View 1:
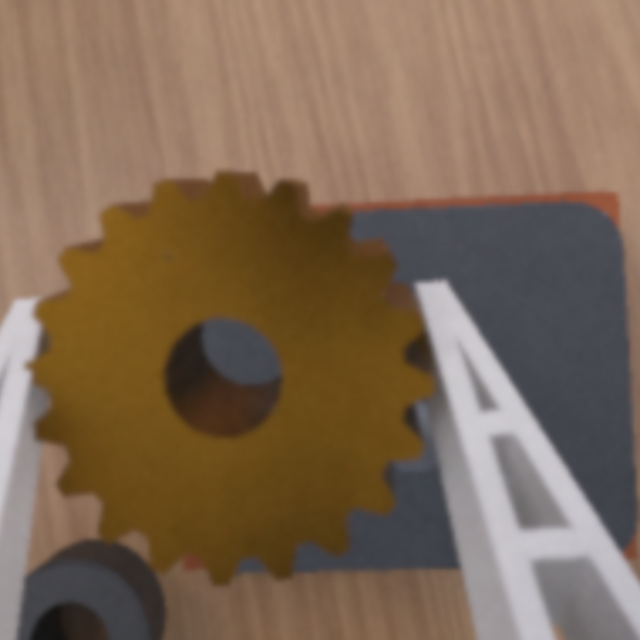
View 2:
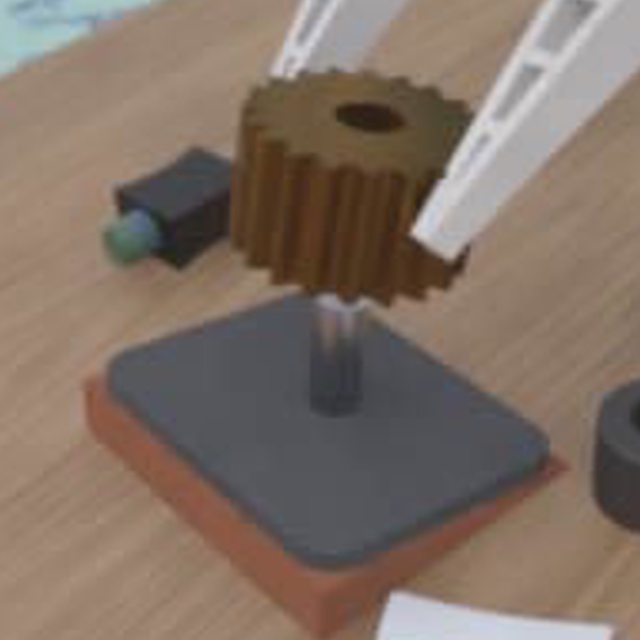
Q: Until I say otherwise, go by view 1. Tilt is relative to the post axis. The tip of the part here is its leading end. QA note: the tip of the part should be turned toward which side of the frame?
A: Left
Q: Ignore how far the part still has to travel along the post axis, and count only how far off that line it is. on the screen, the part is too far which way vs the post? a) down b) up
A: b
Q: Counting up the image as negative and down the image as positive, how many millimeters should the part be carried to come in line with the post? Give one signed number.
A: +18.3 mm
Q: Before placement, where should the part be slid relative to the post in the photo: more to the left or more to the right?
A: It should be slid more to the right.
